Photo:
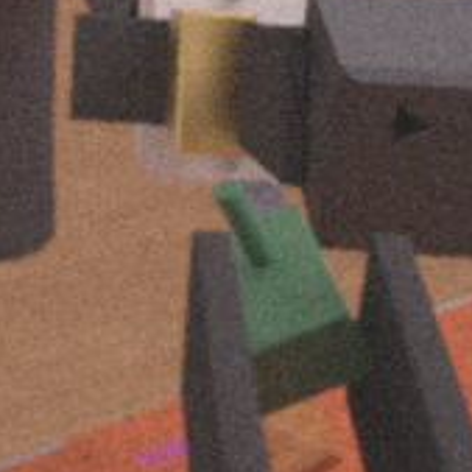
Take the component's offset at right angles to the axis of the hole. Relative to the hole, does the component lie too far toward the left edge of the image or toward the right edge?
It lies too far toward the left edge.
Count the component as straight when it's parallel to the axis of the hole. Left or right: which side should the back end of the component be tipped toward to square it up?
Left
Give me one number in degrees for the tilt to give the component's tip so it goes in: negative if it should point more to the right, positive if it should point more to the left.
-2°
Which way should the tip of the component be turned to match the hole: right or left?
Right
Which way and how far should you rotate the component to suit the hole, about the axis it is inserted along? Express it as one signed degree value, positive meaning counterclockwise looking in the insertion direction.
-30°
